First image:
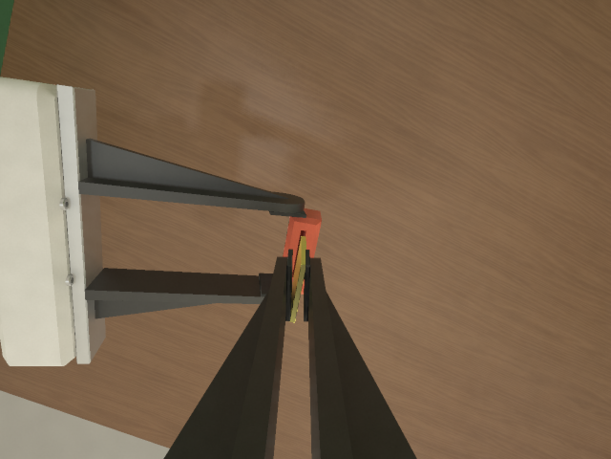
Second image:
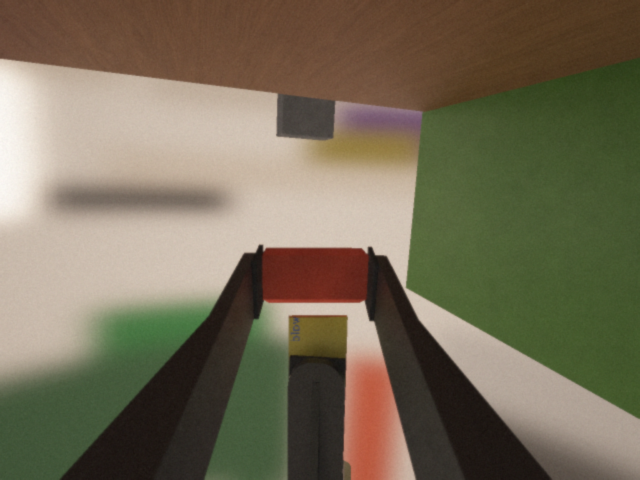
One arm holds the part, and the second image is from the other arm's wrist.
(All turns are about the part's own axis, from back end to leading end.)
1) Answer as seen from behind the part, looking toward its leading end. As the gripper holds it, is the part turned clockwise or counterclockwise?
Clockwise

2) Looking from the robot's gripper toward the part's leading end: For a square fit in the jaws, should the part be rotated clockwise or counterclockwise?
Counterclockwise
